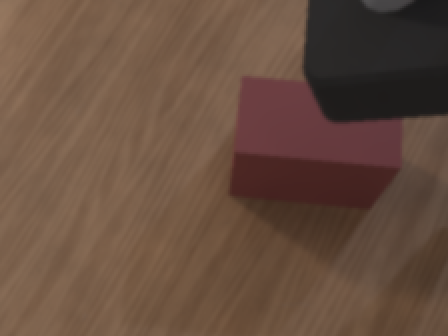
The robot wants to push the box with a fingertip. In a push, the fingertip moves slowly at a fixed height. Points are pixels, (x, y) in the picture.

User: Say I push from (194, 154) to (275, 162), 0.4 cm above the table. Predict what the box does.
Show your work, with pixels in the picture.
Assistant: In the picture, it goes mostly right.
The center of mass is at (310, 147). Projected to the push's height, it's at (303, 165).
The push's line passes through the center of mass.
Pushing right, through the center of mass, slides it with almost no turn.
Answer: It slides along with almost no turn.
